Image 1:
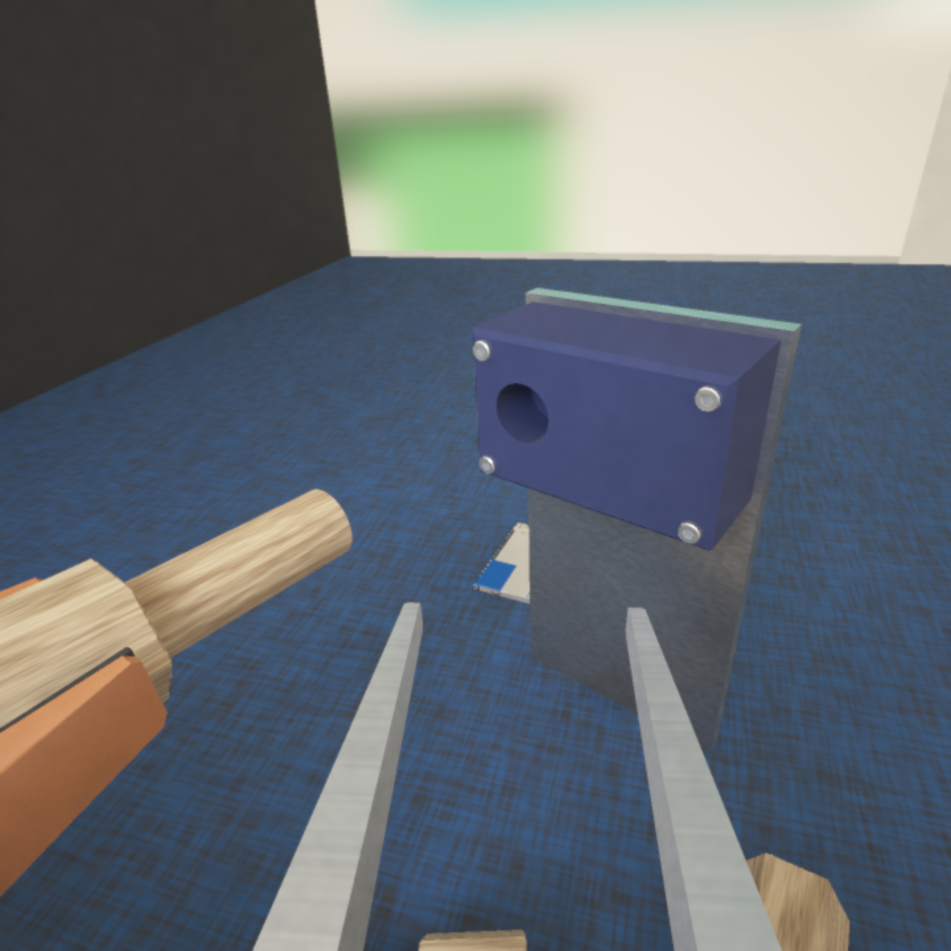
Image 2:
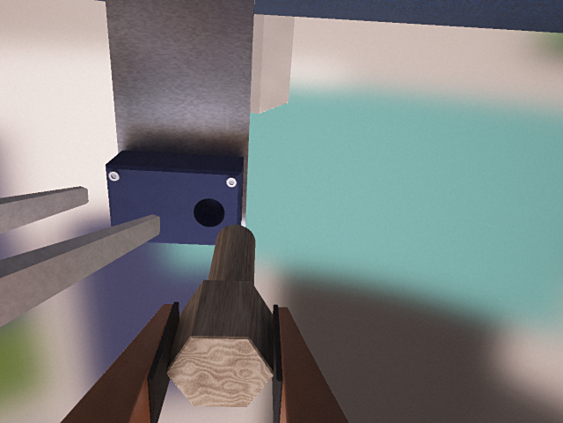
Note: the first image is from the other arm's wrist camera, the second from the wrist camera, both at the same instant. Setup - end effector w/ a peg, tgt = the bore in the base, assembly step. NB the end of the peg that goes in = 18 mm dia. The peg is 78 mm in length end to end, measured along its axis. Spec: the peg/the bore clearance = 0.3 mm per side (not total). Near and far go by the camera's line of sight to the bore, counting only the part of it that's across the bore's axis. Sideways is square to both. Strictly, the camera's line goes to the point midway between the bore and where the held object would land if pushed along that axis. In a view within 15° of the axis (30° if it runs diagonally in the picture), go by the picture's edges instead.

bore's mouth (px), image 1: (521,413)
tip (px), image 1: (327,521)
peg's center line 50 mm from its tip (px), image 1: (133,628)
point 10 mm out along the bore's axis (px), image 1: (501,426)
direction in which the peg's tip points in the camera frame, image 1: [0.62, -0.38, 0.69]
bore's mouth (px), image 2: (209,213)
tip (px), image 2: (235,242)
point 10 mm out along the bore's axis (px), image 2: (207,219)
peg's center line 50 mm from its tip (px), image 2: (227,312)
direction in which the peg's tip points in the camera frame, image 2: [-0.03, -0.44, 0.90]
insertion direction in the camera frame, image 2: [-0.03, -0.40, 0.92]
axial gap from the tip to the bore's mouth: 5.94 cm
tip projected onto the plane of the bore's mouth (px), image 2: (241,195)
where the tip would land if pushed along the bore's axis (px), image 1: (473,434)
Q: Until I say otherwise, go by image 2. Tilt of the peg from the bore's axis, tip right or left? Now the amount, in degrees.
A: left, 1°
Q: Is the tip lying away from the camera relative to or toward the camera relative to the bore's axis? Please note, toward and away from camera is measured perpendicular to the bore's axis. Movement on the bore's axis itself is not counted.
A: toward
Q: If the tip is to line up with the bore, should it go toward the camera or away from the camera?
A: away
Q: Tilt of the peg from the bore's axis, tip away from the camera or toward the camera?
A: toward
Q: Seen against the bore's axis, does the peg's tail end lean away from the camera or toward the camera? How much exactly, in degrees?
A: away, 2°
